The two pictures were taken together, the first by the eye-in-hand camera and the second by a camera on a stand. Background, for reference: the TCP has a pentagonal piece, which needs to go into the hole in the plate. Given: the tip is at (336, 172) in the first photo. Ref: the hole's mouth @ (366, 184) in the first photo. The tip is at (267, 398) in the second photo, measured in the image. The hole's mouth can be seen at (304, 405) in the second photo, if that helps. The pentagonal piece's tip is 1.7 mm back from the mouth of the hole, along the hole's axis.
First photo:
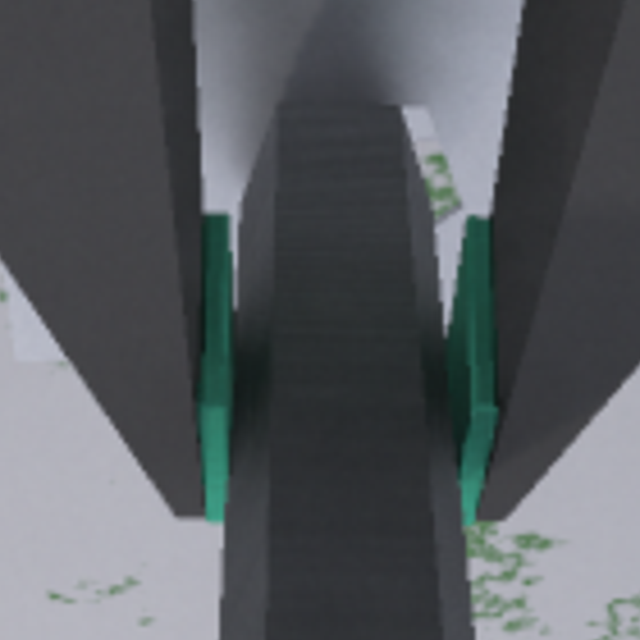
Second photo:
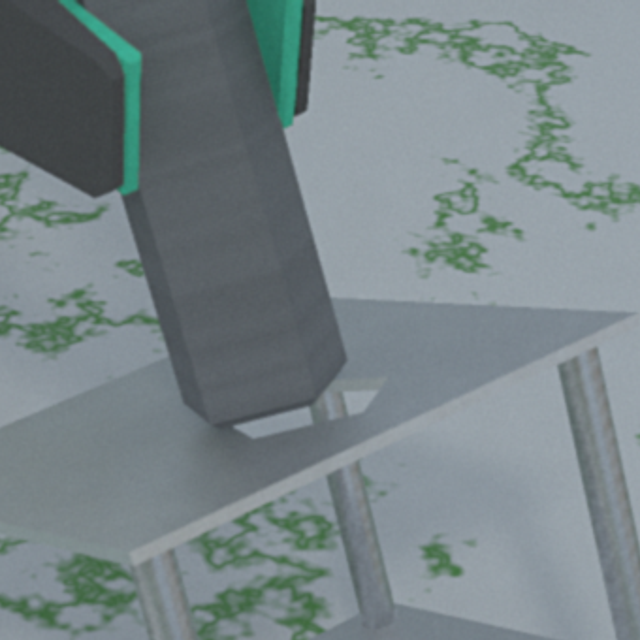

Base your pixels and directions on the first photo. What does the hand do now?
Swing the pentagonal piece's back end 2.2° right, pivoting on its tip. Turn it 3.2° counterclockwise, as seen from its back end. Move the pentagonal piece 2.9 mm right and 2.8 mm farther from the camera. Then slide it straight in.
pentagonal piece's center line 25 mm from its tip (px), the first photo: (340, 302)
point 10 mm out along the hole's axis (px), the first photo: (372, 233)
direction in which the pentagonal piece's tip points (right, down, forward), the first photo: [-0.02, -0.57, 0.82]
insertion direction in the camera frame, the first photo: [-0.06, -0.57, 0.82]
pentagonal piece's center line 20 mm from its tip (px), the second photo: (219, 235)
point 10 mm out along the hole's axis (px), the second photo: (284, 323)
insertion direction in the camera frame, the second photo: [0.26, 0.93, 0.25]
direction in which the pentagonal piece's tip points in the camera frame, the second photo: [0.29, 0.92, 0.27]
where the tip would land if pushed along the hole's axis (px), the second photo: (270, 412)
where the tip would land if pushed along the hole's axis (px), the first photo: (336, 164)
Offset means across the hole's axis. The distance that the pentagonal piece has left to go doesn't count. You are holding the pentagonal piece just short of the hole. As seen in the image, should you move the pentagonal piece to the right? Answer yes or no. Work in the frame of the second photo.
Yes
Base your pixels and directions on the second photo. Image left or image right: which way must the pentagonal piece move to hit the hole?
Image right
